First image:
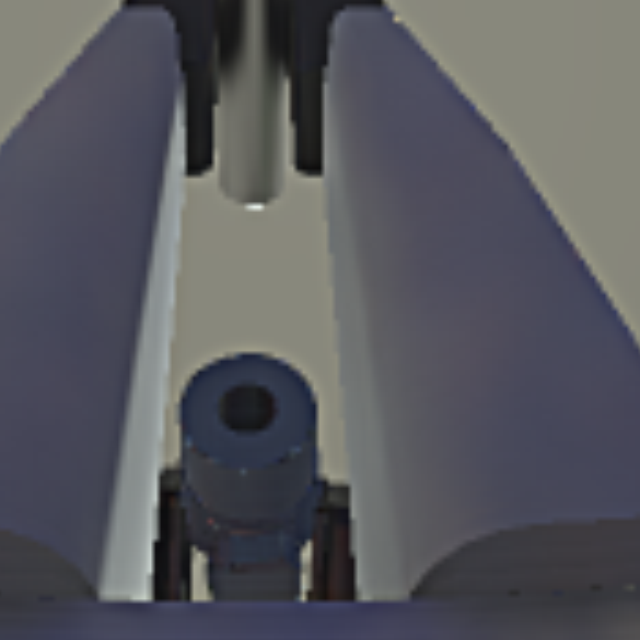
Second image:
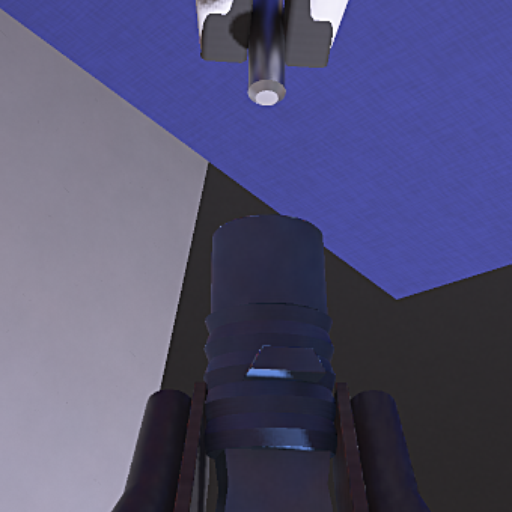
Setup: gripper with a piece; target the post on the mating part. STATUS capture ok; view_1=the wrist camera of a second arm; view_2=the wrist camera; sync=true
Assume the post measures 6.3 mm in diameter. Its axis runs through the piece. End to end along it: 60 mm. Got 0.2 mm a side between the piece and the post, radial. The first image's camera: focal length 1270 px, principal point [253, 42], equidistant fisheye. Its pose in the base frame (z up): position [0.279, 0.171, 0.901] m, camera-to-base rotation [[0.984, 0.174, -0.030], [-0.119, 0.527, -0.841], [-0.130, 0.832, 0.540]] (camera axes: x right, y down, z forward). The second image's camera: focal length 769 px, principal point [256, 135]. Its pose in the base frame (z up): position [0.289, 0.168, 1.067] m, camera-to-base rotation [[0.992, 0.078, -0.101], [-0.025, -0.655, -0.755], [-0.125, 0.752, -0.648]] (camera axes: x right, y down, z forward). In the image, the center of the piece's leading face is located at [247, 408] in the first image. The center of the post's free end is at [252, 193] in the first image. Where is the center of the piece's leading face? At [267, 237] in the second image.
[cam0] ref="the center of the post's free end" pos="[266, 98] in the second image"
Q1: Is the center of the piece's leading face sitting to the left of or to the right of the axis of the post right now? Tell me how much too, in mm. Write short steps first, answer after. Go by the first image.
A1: Leading end at [247, 408], post at [252, 193]
Gap along the axis ≈ 28.8 mm
Pushed straight on, it lands at [248, 214]
Its miss has a component of 3.6 px to the left
Scale that way ≈ 10.4 px/mm
Offset = 3.6 / 10.4 = 0.3 mm
Final answer: Left, 0.3 mm

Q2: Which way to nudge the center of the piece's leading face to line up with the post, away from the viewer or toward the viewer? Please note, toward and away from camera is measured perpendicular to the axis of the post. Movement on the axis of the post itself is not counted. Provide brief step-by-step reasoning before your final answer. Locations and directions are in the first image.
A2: The first image: leading end at [247, 408], post at [252, 193]
The second image: leading end at [267, 237], post at [266, 98]
Let g be the gap along the axis, d the offset away from the first image's camera, and s the offset to the right in the first image
s ≈ -0.3 mm
In the first image it looks 23.8 mm out along the axis: 0.76 g - 0.65 d = 23.8
In the second image it looks 19.4 mm out along the axis: 0.75 g + 0.66 d + 0.07 s = 19.4
Solving: g = 28.6 mm, d = -3.1 mm
Final answer: Away

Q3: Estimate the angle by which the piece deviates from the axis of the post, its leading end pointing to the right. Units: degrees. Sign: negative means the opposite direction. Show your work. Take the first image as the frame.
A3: Leading end at [247, 408]
50 mm back along its center line: [254, 592]
If it were straight, that would be at [246, 632]
The difference has a component of 8.3 px to the right
At about 7.1 px/mm, that's 8.3 / 7.1 = 1.2 mm
Its back end leans asin(1.2 / 50) = 1° that way, so its leading end points to the left
Final answer: -1

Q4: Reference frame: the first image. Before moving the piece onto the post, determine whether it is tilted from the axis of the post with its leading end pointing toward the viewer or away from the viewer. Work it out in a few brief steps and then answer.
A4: Leading end at [247, 408]
50 mm back along its center line: [254, 592]
If it were straight, that would be at [246, 632]
The difference has a component of 38.1 px away from the viewer
At about 5.97 px/mm, that's 38.1 / 5.97 = 6.4 mm
Its back end leans asin(6.4 / 50) = 7° that way, so its leading end points toward the viewer
Final answer: Toward
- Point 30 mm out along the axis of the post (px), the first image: [250, 394]
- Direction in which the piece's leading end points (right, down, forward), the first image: [-0.02, -0.75, -0.66]
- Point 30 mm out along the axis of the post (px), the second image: [267, 256]
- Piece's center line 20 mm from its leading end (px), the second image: [270, 383]
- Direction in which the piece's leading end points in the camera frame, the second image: [-0.01, -0.85, 0.52]
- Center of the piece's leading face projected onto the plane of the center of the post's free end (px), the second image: [266, 85]
